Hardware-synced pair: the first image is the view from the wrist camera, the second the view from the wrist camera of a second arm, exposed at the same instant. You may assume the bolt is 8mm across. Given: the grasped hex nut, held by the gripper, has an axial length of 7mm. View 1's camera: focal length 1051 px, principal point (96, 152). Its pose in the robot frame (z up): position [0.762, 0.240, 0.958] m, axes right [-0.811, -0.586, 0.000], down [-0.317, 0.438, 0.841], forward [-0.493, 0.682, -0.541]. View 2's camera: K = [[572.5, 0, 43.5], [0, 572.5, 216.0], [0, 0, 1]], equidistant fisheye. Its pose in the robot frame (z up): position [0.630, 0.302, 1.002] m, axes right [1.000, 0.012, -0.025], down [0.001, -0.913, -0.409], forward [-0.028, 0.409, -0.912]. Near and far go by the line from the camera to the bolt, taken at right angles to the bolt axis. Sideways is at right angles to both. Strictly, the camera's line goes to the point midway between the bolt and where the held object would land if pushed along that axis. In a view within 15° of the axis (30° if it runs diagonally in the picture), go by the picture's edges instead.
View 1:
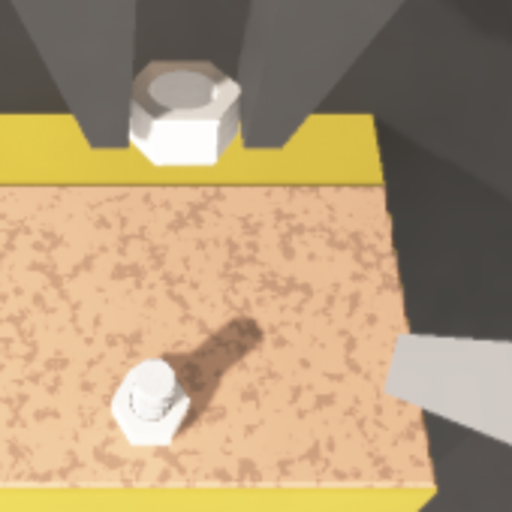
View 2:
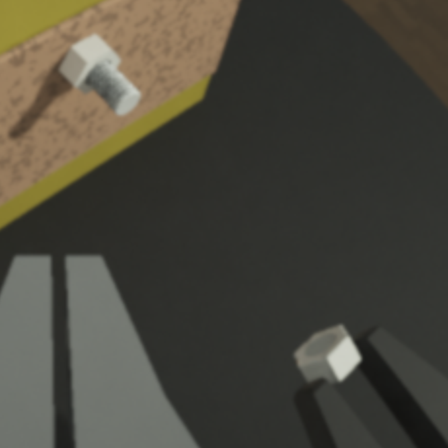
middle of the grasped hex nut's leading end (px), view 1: (181, 133)
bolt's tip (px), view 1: (153, 378)
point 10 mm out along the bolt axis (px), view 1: (156, 357)
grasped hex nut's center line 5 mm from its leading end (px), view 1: (182, 101)
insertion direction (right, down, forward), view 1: [0.00, 0.54, 0.84]
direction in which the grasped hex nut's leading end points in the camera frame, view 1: [0.01, 0.79, 0.62]
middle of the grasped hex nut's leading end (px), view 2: (320, 344)
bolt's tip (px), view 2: (128, 104)
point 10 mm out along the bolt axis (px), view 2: (155, 132)
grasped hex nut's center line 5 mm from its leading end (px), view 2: (329, 361)
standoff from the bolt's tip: 71.9 mm
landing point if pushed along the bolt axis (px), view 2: (125, 117)
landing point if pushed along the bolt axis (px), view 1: (154, 349)
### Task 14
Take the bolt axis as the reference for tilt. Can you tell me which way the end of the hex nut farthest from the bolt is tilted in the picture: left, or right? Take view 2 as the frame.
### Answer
Left
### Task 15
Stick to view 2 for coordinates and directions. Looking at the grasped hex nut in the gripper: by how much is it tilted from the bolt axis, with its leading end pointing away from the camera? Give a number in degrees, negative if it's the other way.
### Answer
-17
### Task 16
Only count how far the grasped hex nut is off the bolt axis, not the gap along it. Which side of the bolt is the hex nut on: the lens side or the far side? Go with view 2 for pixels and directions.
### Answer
the far side
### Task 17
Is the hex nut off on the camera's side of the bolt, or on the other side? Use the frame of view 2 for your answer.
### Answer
the other side
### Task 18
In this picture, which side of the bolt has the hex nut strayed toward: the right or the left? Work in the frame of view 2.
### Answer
It has strayed toward the left.
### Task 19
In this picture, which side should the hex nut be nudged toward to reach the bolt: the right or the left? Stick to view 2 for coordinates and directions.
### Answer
It should be nudged toward the right.
